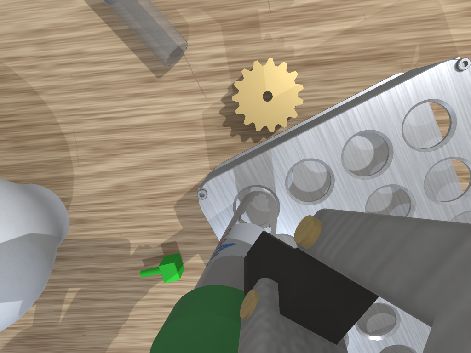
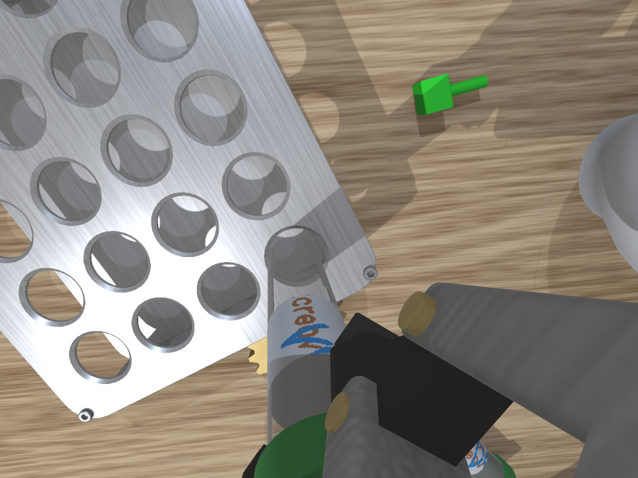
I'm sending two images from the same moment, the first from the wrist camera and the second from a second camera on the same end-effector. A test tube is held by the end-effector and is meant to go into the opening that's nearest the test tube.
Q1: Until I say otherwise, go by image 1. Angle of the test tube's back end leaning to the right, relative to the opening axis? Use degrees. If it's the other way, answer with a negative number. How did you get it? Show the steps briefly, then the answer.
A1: Tip at (258, 208)
50 mm back along its center line: (247, 247)
If it were straight, that would be at (260, 254)
The difference has a component of 12.6 px to the left
At about 2.67 px/mm, that's 12.6 / 2.67 = 4.7 mm
Its back end leans asin(4.7 / 50) = 5° that way, so its tip points to the right
So: -5
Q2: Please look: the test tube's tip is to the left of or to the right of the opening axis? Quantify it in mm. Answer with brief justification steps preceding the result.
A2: Tip at (258, 208), opening at (256, 207)
Gap along the axis ≈ 2.8 mm
Pushed straight in, it lands at (258, 206)
Its miss has a component of 2.1 px to the right
Scale that way ≈ 1.79 px/mm
Offset = 2.1 / 1.79 = 1.2 mm
So: 1.2 mm right
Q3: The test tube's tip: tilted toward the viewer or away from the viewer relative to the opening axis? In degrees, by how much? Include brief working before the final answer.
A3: Tip at (258, 208)
50 mm back along its center line: (247, 247)
If it were straight, that would be at (260, 254)
The difference has a component of 5.9 px toward the viewer
At about 2.44 px/mm, that's 5.9 / 2.44 = 2.4 mm
Its back end leans asin(2.4 / 50) = 3° that way, so its tip points away from the viewer
So: 3 degrees away
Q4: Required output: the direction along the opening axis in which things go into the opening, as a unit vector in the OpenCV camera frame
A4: [0.07, -0.23, 0.97]
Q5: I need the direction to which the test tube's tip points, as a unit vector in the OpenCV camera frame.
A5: [0.16, -0.18, 0.97]
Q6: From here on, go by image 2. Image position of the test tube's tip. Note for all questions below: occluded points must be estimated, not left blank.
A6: (293, 260)
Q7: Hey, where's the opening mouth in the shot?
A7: (296, 256)
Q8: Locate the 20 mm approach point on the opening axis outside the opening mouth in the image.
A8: (295, 274)
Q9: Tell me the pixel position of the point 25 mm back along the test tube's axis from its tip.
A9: (298, 286)
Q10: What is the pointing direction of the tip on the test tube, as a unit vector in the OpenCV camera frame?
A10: [-0.13, -0.31, 0.94]
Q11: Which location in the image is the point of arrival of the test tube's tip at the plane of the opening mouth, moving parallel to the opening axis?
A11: (293, 257)
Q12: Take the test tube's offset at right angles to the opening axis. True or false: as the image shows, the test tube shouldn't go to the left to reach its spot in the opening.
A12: True
